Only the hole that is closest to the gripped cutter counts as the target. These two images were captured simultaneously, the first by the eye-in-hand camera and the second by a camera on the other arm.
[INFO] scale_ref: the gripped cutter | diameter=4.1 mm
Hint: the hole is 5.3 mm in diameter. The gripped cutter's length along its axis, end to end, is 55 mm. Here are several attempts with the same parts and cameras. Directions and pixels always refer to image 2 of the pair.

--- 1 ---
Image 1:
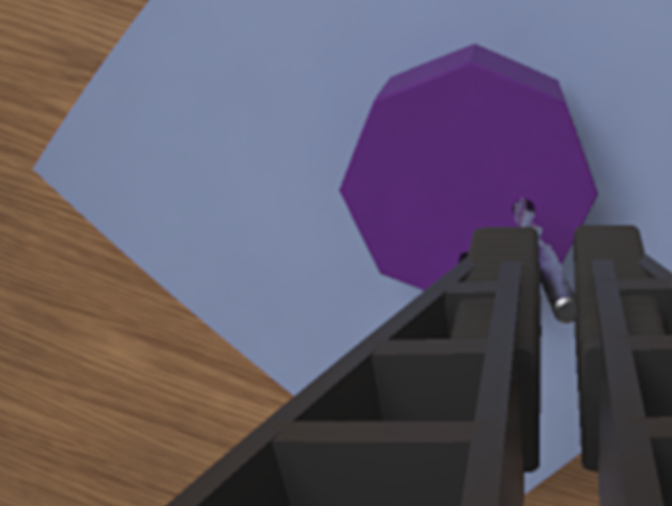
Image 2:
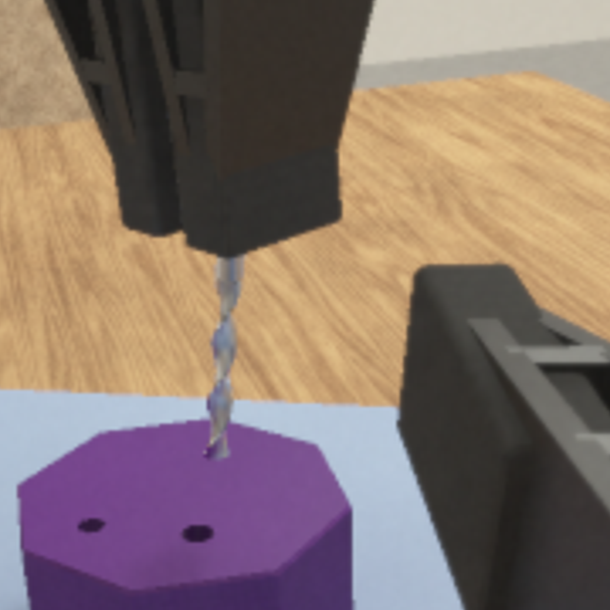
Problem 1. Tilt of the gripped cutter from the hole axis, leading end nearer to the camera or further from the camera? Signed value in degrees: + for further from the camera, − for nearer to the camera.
2.8
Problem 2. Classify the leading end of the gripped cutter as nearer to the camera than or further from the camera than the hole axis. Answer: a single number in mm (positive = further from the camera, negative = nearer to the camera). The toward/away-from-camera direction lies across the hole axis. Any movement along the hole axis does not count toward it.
4
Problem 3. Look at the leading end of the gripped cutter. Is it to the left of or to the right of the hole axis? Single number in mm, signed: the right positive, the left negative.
4
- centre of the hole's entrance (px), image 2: (197, 533)

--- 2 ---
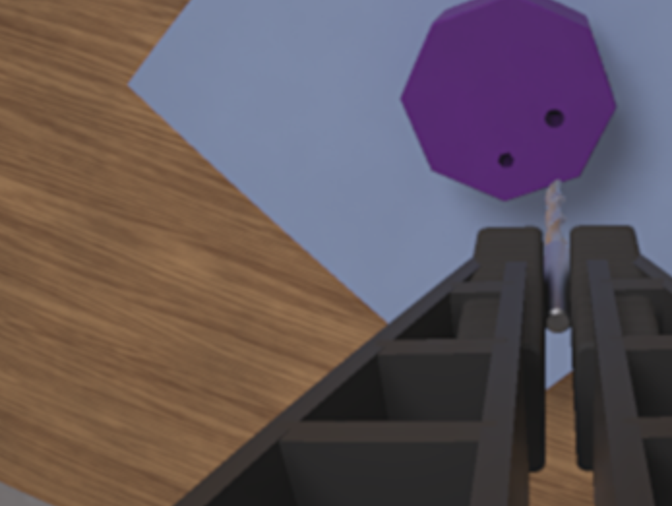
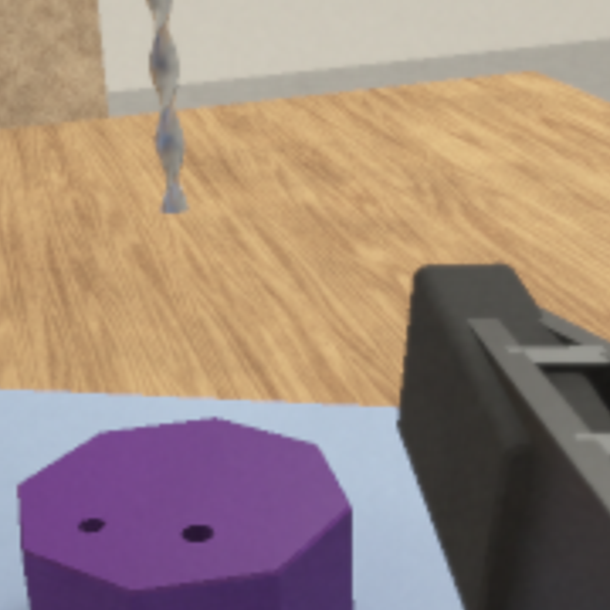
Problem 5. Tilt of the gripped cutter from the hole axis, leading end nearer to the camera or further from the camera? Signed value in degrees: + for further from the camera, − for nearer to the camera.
0.0
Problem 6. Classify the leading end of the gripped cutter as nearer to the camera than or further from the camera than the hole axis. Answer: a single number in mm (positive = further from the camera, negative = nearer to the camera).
0
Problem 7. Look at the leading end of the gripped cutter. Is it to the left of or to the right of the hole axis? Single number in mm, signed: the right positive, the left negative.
0
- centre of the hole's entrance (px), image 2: (197, 533)
